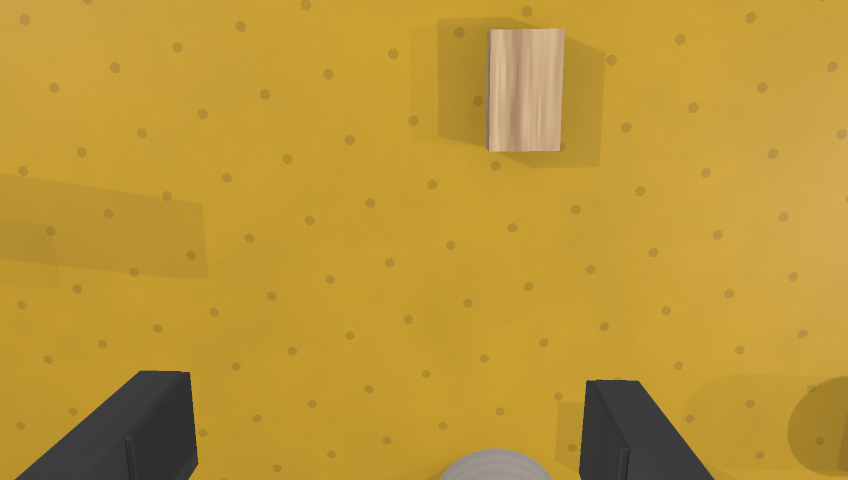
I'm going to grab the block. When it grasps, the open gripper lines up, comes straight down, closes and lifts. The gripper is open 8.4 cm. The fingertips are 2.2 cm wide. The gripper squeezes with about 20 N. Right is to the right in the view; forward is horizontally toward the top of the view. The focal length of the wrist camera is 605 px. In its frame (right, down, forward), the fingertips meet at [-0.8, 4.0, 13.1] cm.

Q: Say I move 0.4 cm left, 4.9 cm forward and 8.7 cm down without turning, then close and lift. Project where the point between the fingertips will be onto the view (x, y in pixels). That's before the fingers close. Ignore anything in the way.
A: [395, 153]

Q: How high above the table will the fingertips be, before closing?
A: 0.9 cm

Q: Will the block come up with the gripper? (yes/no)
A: no

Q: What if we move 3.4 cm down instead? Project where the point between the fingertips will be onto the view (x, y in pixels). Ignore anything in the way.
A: [397, 355]

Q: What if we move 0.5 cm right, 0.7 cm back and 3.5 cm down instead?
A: [414, 378]

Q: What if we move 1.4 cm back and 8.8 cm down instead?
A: [407, 327]

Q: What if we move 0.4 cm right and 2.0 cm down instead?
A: [409, 378]

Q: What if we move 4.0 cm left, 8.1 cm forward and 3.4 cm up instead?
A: [56, 1]
